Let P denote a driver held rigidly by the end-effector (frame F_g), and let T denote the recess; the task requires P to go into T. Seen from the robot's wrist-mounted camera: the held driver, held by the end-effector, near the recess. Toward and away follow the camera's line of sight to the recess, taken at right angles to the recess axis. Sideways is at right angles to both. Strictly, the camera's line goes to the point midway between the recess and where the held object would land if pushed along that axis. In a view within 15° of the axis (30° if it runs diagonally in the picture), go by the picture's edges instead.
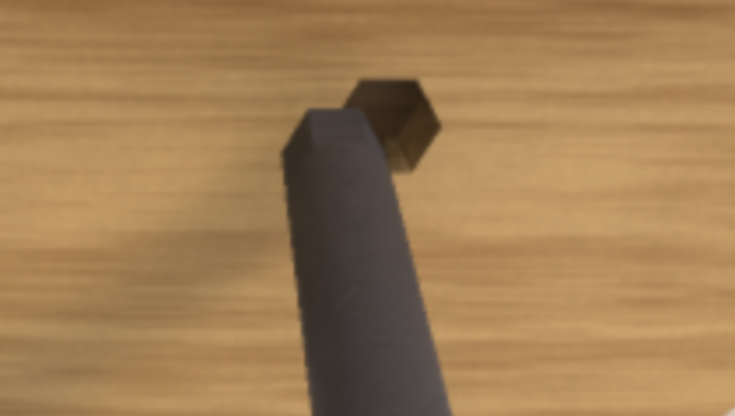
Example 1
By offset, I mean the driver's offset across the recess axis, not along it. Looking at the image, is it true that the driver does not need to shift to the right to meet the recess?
No
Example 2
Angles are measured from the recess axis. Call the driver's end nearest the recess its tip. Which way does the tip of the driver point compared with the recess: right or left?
Right
